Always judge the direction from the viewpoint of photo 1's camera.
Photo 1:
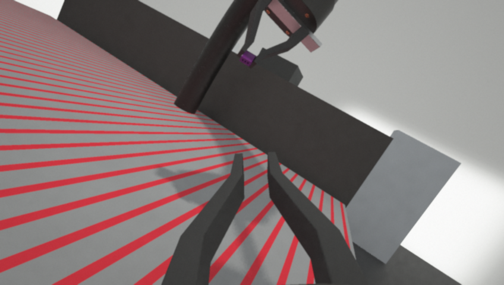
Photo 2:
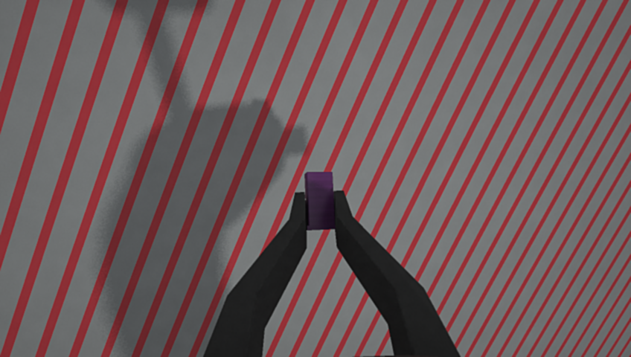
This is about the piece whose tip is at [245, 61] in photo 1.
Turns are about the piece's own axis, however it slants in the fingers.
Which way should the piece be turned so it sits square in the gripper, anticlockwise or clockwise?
Clockwise
